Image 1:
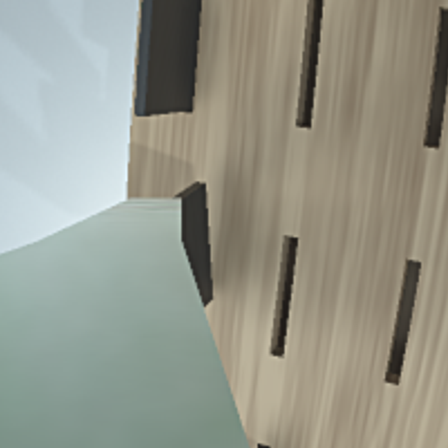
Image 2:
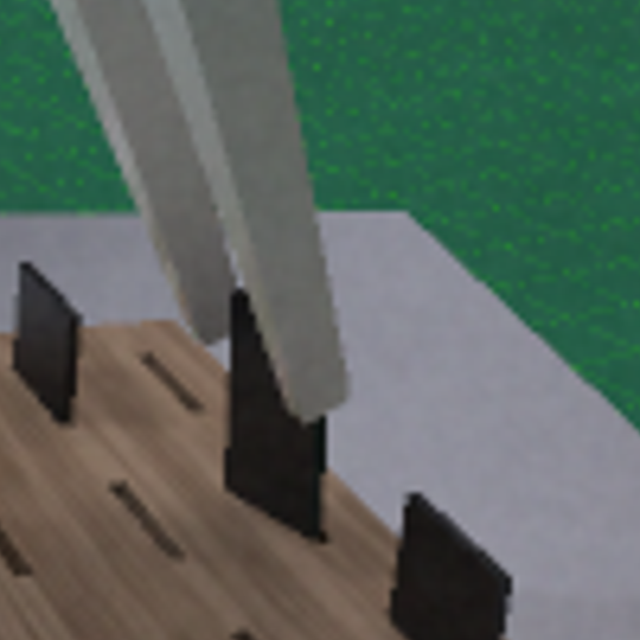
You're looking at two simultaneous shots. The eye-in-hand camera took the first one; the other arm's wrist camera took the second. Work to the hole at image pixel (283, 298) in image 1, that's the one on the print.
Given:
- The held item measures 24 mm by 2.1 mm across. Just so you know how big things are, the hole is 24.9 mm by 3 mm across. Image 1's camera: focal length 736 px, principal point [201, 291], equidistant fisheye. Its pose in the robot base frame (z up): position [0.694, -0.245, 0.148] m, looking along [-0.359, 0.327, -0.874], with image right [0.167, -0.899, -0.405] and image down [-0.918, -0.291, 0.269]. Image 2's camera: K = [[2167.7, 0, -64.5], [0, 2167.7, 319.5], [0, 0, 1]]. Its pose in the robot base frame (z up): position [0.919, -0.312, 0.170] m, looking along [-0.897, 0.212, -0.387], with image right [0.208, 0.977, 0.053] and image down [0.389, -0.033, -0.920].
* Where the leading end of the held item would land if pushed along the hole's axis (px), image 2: [267, 538]
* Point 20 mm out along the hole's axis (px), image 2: [158, 398]
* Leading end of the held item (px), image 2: [271, 514]
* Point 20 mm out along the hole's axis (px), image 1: [247, 330]
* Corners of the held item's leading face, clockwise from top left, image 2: [223, 490], [235, 489], [321, 539], [308, 541]
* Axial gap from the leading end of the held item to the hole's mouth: 4 mm
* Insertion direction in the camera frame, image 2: [-0.05, 0.92, 0.39]
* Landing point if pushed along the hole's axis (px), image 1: [213, 237]
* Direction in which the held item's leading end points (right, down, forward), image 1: [0.41, -0.41, 0.81]
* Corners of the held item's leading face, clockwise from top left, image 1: [196, 181], [206, 182], [213, 298], [204, 296]
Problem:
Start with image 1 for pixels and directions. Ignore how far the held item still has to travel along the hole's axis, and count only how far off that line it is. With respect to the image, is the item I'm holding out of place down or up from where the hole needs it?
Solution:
up
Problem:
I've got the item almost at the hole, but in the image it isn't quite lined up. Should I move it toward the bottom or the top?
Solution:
bottom
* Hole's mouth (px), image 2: [145, 519]
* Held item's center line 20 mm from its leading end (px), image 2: [277, 384]
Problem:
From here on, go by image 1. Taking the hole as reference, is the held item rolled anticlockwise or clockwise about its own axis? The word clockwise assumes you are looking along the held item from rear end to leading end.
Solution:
Anticlockwise
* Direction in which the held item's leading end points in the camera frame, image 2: [-0.01, 0.97, 0.25]
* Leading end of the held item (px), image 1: [205, 241]
